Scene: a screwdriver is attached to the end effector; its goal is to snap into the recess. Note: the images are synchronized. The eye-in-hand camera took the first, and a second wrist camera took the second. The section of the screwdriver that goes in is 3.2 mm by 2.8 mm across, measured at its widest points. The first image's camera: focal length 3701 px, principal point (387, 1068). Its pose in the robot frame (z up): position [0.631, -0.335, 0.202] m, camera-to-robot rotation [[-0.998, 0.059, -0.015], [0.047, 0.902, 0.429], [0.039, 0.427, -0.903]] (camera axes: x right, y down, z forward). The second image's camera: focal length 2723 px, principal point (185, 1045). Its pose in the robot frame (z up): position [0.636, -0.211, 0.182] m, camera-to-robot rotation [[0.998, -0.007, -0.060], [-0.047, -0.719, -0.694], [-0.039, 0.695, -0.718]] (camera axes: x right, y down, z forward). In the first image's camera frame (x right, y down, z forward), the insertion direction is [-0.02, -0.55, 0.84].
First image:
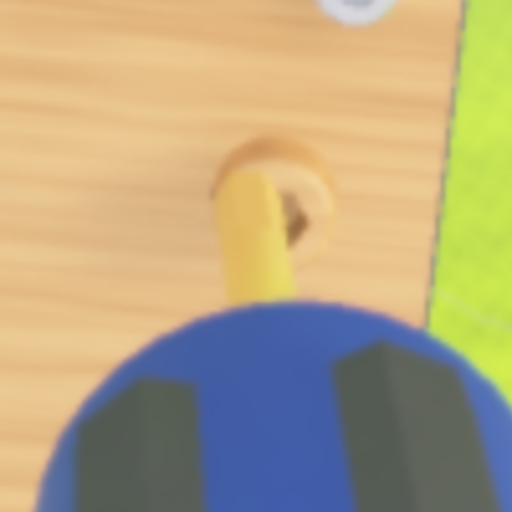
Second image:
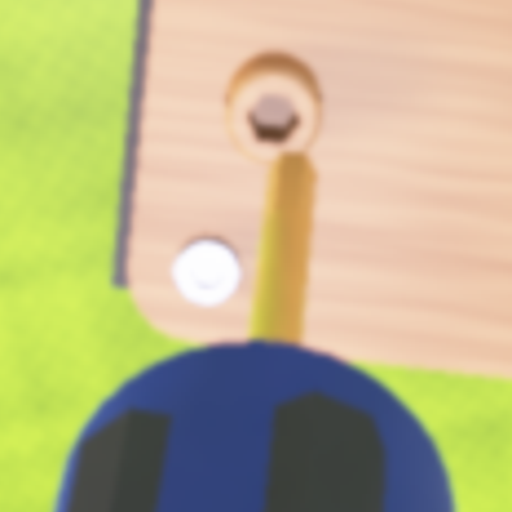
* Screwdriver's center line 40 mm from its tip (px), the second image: (263, 457)
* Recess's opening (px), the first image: (274, 220)
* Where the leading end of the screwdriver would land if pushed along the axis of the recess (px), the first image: (248, 176)
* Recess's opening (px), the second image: (273, 119)
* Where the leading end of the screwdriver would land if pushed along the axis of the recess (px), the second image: (292, 155)
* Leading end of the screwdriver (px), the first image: (247, 196)
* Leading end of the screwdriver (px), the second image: (292, 170)
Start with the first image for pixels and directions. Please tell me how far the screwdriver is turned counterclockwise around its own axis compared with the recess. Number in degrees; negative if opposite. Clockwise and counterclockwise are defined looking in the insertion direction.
6
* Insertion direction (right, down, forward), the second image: [0.02, -0.59, 0.81]
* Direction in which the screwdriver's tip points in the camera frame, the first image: [-0.07, -0.50, 0.86]
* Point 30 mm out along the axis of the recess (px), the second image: (274, 288)
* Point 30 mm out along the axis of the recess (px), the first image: (273, 457)
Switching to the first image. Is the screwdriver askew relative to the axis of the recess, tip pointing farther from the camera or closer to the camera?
Farther
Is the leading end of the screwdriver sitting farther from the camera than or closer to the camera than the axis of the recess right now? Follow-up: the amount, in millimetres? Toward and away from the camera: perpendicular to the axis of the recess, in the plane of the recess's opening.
Closer, 2.3 mm
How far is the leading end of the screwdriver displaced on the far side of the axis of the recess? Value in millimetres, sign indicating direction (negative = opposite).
-2.3
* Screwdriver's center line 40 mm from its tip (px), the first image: (285, 483)
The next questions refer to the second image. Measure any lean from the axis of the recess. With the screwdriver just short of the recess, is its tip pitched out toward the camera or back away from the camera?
Out toward the camera
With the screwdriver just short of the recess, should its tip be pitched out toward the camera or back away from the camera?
Back away from the camera
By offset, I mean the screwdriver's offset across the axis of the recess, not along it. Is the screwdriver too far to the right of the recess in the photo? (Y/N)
Y
